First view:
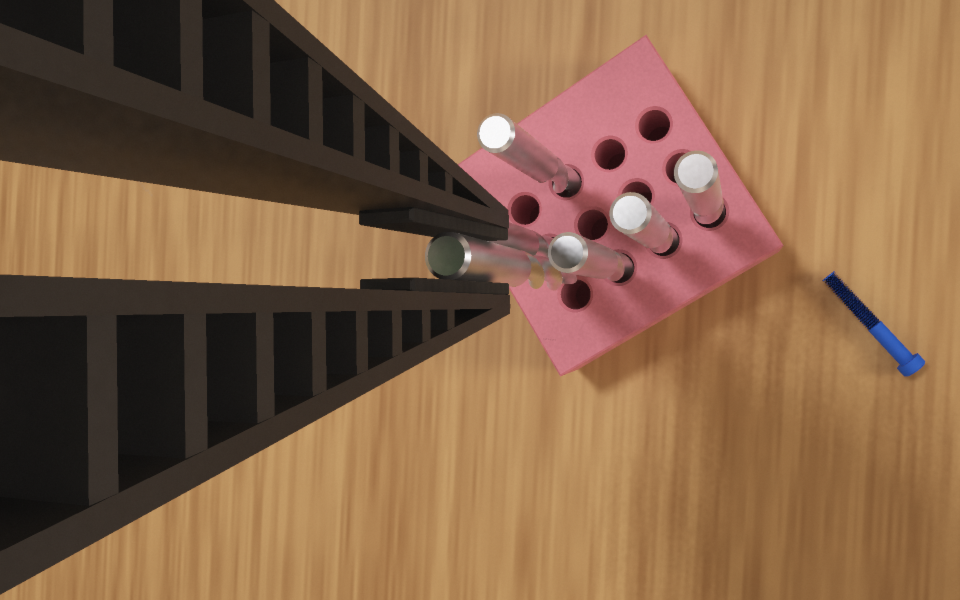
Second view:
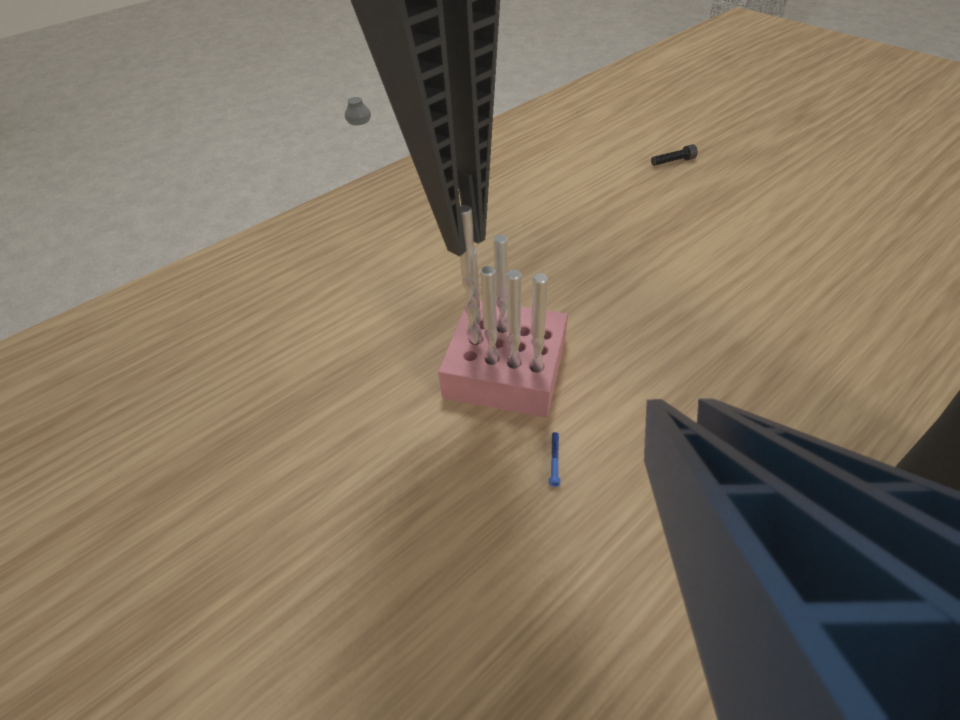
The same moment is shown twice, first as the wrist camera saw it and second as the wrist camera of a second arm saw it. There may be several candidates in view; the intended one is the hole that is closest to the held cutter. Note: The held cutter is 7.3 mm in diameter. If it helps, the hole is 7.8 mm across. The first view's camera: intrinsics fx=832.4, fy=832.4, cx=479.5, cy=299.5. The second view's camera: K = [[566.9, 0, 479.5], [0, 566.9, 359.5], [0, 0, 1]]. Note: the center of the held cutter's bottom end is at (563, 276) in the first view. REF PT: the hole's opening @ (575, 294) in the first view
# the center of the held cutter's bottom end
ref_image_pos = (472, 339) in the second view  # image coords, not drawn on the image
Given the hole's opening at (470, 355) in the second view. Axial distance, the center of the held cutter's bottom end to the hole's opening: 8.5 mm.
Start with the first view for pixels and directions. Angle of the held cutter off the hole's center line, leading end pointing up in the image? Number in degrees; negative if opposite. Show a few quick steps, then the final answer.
Leading end at (563, 276)
50 mm back along its center line: (510, 267)
If it were straight, that would be at (508, 268)
The difference has a component of 1.1 px up in the image
At about 5.31 px/mm, that's 1.1 / 5.31 = 0.2 mm
Its rear end leans asin(0.2 / 50) = 0° that way
So: 0
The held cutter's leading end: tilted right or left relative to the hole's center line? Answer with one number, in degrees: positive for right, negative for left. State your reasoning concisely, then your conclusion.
Leading end at (563, 276)
50 mm back along its center line: (510, 267)
If it were straight, that would be at (508, 268)
The difference has a component of 1.4 px right
At about 5.12 px/mm, that's 1.4 / 5.12 = 0.3 mm
Its rear end leans asin(0.3 / 50) = 0° that way
So: 0
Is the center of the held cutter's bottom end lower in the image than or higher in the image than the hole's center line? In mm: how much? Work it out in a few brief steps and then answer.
Leading end at (563, 276), hole at (575, 294)
Gap along the axis ≈ 8.5 mm
Pushed straight in, it lands at (569, 277)
Its miss has a component of 16.4 px up in the image
Scale that way ≈ 3.92 px/mm
Offset = 16.4 / 3.92 = 4.2 mm
So: Higher, 4.2 mm
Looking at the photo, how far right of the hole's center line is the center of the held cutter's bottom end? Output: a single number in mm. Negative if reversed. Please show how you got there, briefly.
Leading end at (563, 276), hole at (575, 294)
Gap along the axis ≈ 8.5 mm
Pushed straight in, it lands at (569, 277)
Its miss has a component of 5.2 px left
Scale that way ≈ 3.87 px/mm
Offset = 5.2 / 3.87 = 1.3 mm
So: -1.3
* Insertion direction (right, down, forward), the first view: [0.30, 0.01, 0.95]
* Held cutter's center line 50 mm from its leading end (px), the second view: (468, 271)
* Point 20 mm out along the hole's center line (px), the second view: (467, 330)
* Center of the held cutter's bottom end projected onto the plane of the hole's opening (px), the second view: (473, 349)
